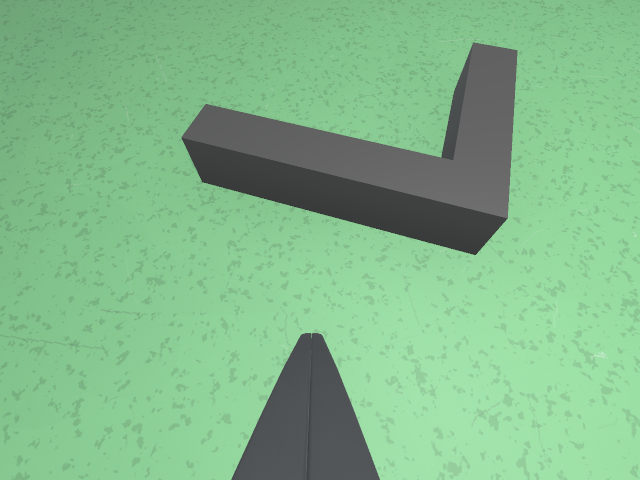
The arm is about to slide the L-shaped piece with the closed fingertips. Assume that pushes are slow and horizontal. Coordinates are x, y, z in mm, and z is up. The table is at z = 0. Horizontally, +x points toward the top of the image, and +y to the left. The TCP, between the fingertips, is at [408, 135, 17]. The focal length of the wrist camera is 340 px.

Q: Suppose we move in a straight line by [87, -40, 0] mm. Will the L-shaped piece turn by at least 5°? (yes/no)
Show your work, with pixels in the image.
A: The push goes from [311, 339] to [394, 159].
In the image, it goes mostly up.
The center of mass is at [395, 155].
The push's line passes through the center of mass.
Pushing up, through the center of mass, slides it with almost no turn.
Answer: no

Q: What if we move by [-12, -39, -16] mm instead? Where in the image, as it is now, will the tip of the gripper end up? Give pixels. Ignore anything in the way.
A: [412, 379]
